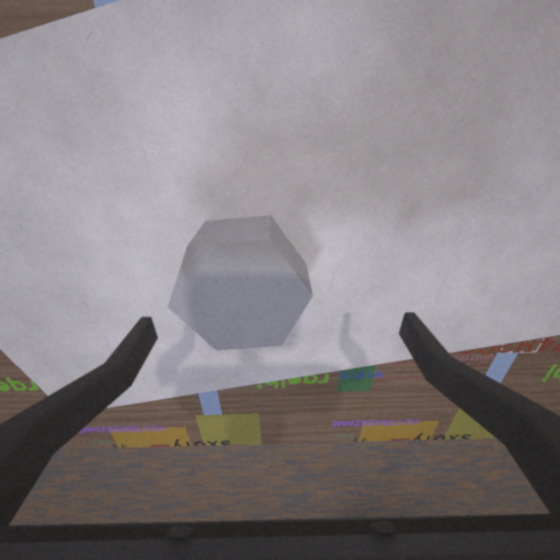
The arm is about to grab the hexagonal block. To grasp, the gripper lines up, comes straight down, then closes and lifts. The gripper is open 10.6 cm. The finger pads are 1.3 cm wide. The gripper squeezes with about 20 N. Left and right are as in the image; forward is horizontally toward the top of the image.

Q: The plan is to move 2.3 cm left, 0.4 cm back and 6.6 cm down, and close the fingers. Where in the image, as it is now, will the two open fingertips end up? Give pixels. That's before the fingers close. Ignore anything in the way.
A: (161, 265) and (324, 263)

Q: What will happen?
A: It's held firmly, and lifts cleanly.

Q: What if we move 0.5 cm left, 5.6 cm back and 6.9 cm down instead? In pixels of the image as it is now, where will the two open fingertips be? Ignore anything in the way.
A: (200, 325) and (340, 323)

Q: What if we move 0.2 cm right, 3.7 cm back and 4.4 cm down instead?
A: (197, 326) and (363, 324)
